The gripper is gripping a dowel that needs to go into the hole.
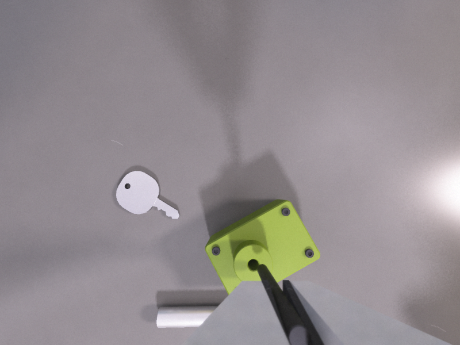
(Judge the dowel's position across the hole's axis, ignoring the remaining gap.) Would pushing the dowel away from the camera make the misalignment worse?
Yes

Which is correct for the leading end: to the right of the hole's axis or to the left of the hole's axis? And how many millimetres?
right, 3 mm

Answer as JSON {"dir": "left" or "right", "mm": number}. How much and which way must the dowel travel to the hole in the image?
{"dir": "left", "mm": 3}

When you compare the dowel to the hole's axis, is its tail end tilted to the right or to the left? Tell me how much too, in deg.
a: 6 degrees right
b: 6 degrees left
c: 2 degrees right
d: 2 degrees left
c

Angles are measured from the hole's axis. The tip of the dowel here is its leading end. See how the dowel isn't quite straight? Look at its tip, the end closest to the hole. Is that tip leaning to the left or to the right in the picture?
Left

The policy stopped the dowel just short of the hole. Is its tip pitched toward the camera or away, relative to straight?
Its tip is pitched away from the camera.

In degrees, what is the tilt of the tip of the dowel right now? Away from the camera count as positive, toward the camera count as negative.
+4°

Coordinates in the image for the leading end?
(262, 269)

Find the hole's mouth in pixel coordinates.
(253, 265)

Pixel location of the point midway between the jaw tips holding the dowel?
(274, 289)

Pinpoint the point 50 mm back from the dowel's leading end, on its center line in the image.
(289, 319)

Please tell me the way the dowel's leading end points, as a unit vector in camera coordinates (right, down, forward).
[0.00, 0.16, 0.99]

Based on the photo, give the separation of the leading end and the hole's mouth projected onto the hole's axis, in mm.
6 mm

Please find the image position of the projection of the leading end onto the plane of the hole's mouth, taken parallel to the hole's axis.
(260, 265)
